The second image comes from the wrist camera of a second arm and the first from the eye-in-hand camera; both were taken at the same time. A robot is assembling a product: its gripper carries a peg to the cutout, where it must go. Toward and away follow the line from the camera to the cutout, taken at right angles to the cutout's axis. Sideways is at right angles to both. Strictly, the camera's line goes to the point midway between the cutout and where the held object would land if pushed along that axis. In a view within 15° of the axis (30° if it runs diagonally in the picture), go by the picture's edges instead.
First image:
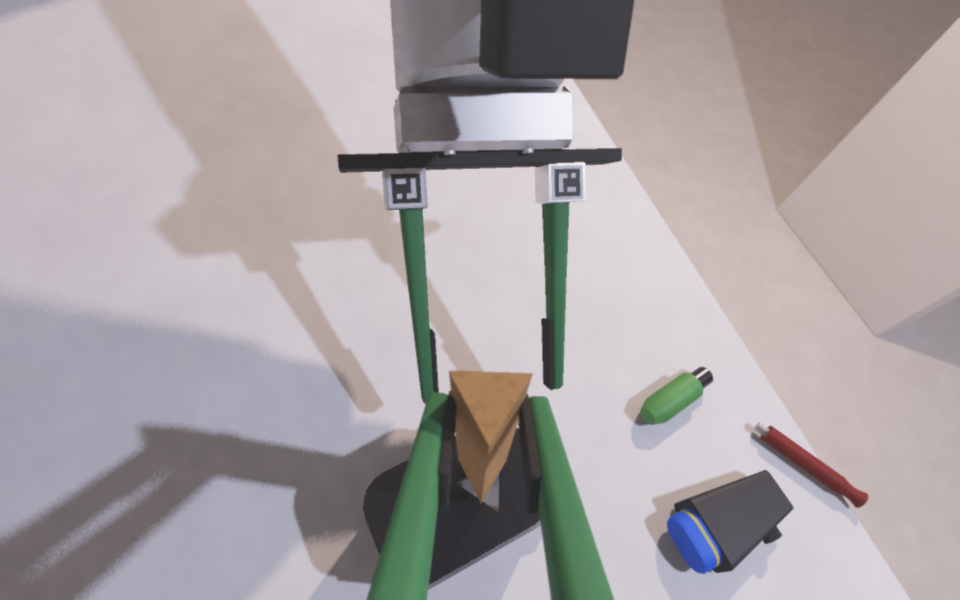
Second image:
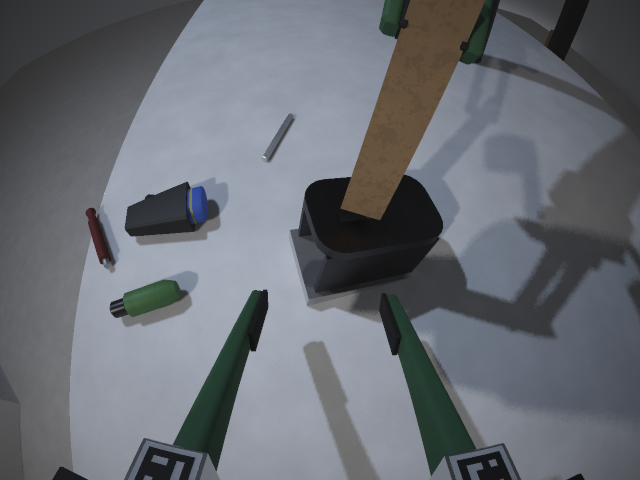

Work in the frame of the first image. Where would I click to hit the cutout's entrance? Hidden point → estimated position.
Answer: (485, 484)

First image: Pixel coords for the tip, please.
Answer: (481, 474)

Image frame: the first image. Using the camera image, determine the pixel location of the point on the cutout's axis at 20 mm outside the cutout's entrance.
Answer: (486, 476)

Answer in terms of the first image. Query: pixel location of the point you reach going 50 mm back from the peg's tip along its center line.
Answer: (484, 447)

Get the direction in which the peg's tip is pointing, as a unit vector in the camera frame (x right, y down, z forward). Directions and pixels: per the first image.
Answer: [-0.01, 0.46, 0.89]

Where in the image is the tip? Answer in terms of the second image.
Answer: (362, 205)

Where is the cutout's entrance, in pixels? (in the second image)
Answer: (355, 209)

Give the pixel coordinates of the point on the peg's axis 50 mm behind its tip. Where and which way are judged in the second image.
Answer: (397, 120)

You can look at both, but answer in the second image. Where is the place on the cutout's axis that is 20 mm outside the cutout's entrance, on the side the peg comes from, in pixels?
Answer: (366, 182)

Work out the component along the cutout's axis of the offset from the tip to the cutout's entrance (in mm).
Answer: 7 mm

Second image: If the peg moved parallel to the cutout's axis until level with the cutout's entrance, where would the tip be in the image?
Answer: (358, 214)

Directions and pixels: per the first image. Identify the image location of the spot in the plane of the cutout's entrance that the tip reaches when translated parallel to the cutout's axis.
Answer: (481, 477)

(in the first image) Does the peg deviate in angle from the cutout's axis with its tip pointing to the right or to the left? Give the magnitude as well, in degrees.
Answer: 0°

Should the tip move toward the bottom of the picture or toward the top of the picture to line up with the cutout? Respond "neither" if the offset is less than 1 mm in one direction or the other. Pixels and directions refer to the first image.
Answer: down

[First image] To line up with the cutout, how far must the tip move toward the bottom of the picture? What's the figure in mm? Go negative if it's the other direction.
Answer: 3

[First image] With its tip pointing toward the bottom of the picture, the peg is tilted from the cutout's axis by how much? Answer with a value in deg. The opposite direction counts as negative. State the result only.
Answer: 0

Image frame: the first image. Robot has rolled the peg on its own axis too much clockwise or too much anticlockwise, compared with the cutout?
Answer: clockwise

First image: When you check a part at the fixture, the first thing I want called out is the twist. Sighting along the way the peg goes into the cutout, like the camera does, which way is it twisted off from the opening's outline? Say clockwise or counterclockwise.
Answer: clockwise

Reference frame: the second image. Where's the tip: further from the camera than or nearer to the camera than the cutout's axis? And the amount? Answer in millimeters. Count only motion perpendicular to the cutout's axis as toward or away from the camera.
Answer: nearer, 3 mm

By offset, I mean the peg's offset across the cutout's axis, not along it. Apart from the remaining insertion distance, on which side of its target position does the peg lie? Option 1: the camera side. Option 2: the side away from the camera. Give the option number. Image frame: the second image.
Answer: 1
